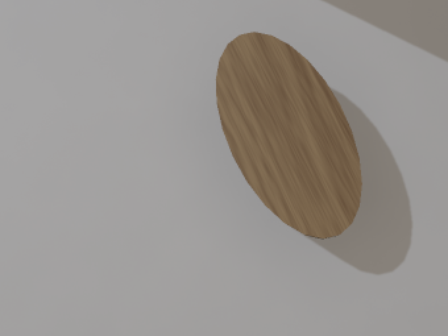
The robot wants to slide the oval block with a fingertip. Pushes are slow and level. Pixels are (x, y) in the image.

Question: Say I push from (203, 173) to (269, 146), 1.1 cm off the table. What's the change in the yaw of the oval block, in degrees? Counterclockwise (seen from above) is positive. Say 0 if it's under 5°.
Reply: 0

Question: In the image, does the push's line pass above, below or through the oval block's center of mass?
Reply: Through it
